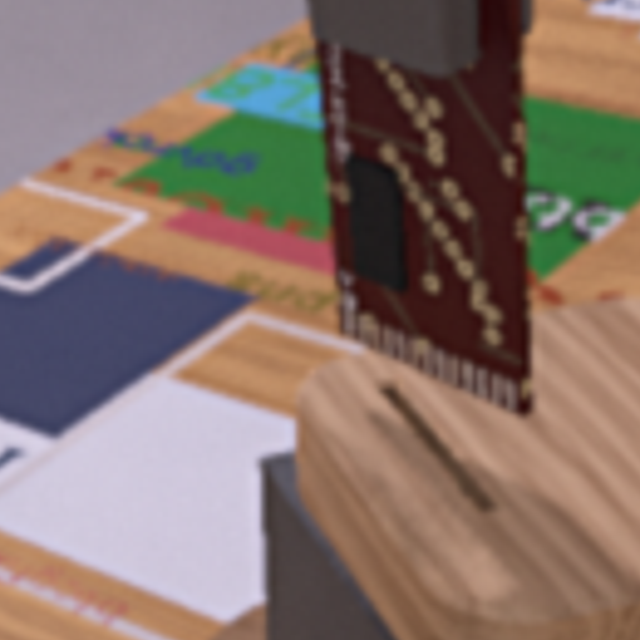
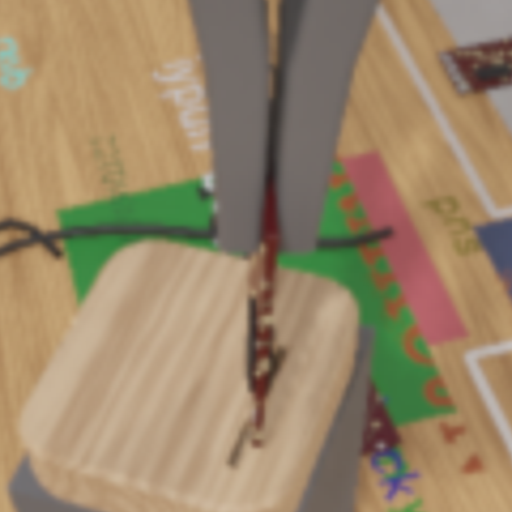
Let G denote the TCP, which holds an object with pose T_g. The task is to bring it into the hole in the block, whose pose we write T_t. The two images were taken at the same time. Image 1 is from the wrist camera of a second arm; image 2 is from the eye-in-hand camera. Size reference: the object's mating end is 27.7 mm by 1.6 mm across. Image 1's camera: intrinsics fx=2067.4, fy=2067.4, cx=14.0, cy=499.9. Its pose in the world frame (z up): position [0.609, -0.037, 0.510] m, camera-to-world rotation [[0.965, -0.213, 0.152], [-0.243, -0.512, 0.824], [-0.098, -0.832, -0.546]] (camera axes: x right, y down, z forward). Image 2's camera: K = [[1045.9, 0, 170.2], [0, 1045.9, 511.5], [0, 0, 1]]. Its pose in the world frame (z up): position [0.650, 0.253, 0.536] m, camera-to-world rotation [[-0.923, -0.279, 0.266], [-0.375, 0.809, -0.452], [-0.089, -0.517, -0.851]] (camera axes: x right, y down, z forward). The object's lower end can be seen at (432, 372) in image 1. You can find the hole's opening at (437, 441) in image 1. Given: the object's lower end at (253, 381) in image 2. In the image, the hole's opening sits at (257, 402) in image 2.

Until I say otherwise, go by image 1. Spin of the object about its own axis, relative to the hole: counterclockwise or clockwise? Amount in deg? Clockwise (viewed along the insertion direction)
counterclockwise, 21.8°
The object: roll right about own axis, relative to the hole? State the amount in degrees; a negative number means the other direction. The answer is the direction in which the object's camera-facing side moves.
21.8
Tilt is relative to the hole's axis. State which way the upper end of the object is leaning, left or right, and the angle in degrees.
Left, 3.5 degrees
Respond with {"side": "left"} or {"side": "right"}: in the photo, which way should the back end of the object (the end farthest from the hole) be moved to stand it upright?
{"side": "right"}
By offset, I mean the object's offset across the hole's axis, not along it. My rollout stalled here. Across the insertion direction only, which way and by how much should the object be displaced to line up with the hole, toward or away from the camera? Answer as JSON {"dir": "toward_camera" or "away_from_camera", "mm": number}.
{"dir": "toward_camera", "mm": 1.5}
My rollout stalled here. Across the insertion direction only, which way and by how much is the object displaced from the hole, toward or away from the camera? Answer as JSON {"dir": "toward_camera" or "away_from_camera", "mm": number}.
{"dir": "away_from_camera", "mm": 1.5}
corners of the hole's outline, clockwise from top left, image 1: (379, 384), (396, 381), (500, 504), (482, 508)
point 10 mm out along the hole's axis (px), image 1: (438, 363)
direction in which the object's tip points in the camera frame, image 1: [0.16, 0.82, 0.55]
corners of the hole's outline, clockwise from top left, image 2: (278, 343), (288, 345), (236, 465), (225, 462)
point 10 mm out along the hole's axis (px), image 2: (256, 366)
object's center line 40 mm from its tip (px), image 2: (264, 208)
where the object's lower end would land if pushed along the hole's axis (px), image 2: (254, 409)
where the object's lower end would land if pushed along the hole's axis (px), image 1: (431, 434)
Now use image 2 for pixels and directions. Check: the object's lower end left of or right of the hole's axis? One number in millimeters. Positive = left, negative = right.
0.6
